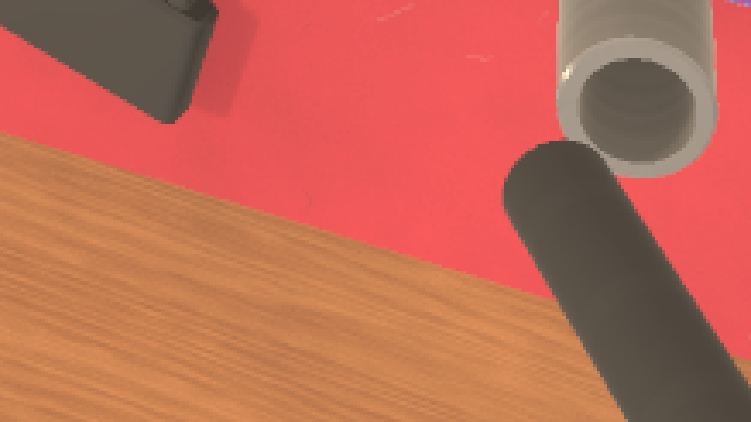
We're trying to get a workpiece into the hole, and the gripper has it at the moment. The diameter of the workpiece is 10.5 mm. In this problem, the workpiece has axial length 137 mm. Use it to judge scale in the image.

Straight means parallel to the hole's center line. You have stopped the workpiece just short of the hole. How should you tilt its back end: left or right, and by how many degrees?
Left, 20°
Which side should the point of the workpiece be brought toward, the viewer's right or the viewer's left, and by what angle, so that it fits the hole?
The viewer's right, 20°
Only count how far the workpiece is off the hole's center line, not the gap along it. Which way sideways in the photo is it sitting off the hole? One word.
left
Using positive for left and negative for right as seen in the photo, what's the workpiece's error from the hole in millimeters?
+7.4 mm
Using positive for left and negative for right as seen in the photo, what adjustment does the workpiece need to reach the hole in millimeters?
-7.4 mm
